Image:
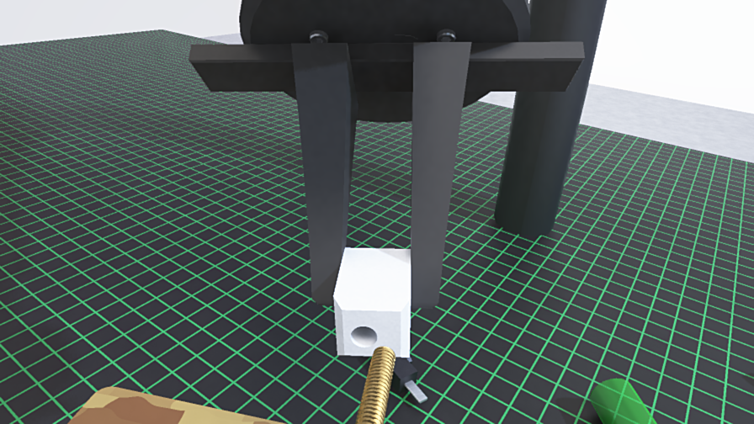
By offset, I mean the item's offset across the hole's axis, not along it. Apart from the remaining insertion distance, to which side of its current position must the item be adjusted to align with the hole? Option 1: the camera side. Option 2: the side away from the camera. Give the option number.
2

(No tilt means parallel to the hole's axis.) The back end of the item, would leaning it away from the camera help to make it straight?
Yes

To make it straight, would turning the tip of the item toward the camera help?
Yes

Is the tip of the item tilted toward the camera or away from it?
away

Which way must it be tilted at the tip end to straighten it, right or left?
left

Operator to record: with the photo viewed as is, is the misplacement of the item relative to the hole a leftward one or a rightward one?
Rightward

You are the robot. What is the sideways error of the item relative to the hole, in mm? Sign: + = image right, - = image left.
+4.8 mm
